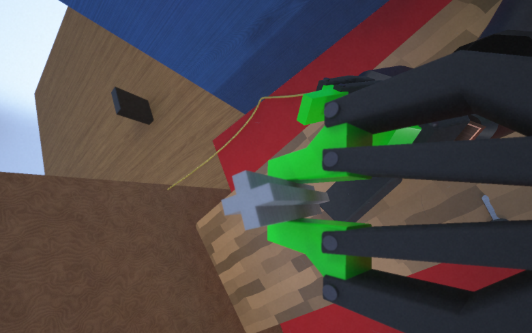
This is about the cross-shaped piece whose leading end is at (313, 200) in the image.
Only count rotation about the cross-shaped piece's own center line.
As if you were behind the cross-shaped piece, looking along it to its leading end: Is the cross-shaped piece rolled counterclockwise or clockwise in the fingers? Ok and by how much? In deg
counterclockwise, 16.7 deg
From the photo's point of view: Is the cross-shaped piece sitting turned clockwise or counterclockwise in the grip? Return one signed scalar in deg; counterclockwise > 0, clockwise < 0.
16.7
